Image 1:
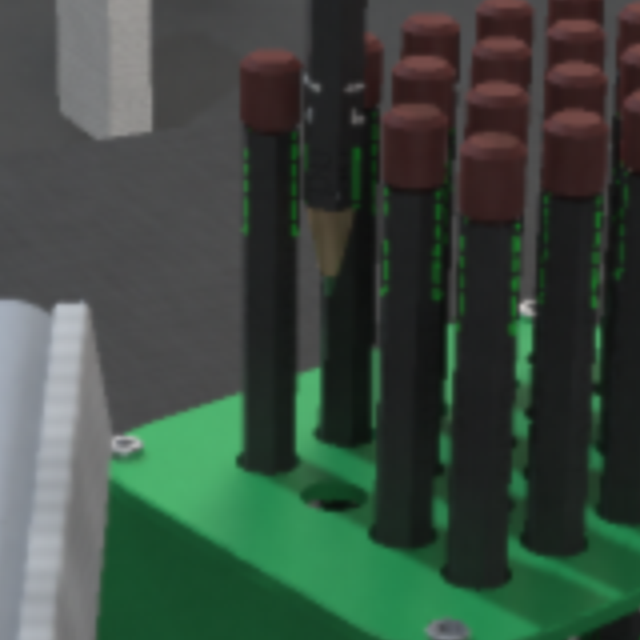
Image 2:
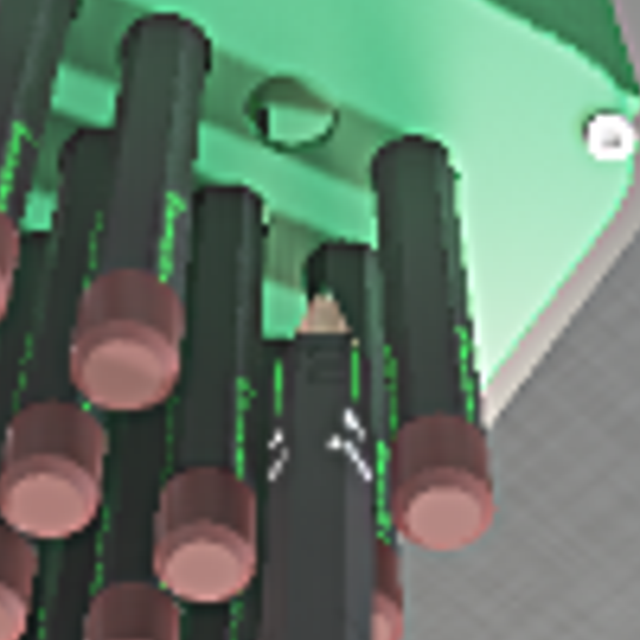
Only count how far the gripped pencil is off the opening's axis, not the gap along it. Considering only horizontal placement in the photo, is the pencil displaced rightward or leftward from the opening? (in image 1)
It's displaced leftward.
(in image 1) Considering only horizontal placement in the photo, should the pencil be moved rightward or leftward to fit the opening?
It should be moved rightward.
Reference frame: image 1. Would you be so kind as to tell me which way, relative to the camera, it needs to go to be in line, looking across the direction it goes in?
Toward the camera
